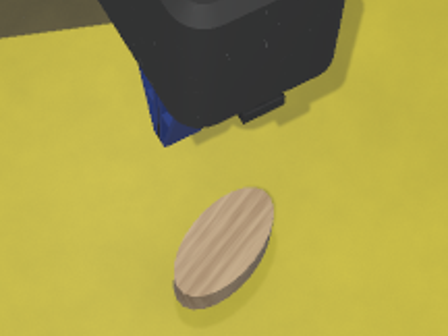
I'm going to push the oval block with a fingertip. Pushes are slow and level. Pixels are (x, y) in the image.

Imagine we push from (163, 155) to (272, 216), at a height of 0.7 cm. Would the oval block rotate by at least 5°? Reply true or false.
true
